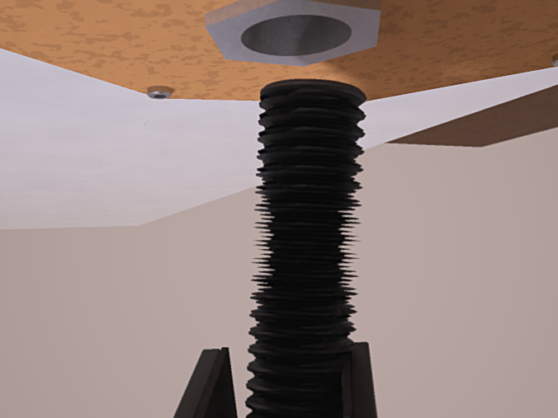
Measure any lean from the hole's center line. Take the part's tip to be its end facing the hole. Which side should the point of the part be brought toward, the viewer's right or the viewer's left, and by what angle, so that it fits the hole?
The viewer's left, 6°
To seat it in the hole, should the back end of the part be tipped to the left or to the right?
right
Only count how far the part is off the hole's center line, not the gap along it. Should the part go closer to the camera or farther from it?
Farther
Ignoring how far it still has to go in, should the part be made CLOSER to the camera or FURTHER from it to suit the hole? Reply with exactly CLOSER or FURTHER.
FURTHER
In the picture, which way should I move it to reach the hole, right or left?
left
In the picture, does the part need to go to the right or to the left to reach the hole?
It needs to go to the left.
